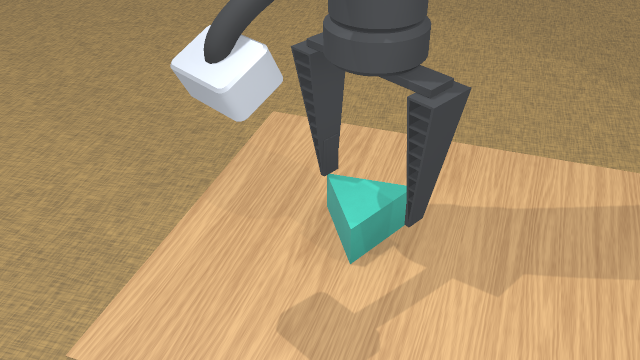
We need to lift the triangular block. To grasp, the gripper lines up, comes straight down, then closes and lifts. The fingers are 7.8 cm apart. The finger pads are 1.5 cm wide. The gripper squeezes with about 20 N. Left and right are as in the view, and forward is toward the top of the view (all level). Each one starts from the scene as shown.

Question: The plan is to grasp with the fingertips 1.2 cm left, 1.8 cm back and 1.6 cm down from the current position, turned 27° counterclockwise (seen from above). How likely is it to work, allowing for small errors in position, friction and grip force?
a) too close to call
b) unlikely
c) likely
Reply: a

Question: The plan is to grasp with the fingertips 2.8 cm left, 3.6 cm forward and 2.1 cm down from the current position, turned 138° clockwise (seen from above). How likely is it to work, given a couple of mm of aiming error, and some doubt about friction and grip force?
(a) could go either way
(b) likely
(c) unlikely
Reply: c

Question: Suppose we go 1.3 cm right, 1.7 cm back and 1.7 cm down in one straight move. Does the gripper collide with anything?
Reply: Yes.

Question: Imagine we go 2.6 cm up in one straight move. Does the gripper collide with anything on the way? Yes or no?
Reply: No
